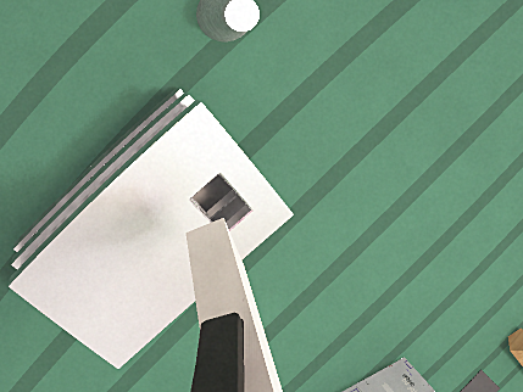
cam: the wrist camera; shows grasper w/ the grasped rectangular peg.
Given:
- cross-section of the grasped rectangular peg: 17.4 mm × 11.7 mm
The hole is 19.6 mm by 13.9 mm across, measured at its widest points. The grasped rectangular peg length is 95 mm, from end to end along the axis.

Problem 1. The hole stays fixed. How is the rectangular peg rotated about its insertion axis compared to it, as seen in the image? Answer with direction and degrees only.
clockwise 17 degrees
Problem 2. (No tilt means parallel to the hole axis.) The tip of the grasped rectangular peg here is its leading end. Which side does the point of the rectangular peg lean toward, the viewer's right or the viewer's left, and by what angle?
The viewer's right, 9°
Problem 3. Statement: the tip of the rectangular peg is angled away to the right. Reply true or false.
true
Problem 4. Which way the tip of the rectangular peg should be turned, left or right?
It should be turned to the left.
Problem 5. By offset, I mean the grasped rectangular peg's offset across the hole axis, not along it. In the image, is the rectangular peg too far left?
Yes
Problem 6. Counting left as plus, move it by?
-12.5 mm
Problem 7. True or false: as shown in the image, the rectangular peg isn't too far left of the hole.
False
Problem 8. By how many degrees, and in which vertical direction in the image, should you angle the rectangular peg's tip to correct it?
4° down
